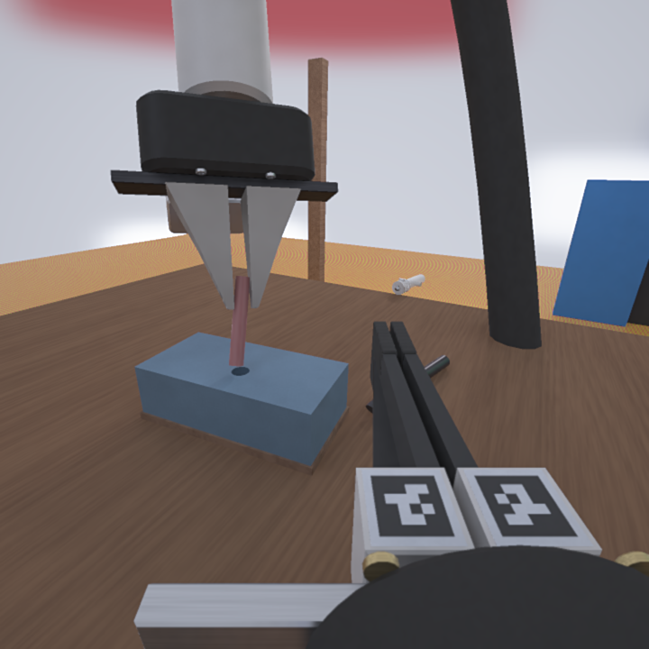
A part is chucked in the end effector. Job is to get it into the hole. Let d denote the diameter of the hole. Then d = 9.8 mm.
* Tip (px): [236, 365]
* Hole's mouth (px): [240, 371]
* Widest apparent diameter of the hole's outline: 18 px
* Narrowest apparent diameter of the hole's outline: 9 px
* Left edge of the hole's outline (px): [231, 372]
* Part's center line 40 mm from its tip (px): [241, 291]
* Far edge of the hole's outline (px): [240, 366]
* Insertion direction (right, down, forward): [-0.02, 0.93, 0.37]
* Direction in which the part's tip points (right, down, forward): [-0.07, 1.00, -0.03]
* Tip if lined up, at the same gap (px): [239, 363]
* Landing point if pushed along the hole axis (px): [236, 372]

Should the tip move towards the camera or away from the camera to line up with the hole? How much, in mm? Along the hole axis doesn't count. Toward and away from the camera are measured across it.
Away, 1.3 mm

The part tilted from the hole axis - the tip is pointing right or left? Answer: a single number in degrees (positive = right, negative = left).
-9

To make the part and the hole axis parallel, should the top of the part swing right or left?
Left

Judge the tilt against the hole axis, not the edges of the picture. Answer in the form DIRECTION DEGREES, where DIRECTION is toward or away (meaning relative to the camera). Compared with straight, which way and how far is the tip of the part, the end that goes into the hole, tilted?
toward 22

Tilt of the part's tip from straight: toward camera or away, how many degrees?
Toward, 22°

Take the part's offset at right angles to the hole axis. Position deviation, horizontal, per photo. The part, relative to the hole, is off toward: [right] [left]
Left

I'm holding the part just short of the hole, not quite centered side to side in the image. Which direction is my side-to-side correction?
Rightward.
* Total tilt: 23°
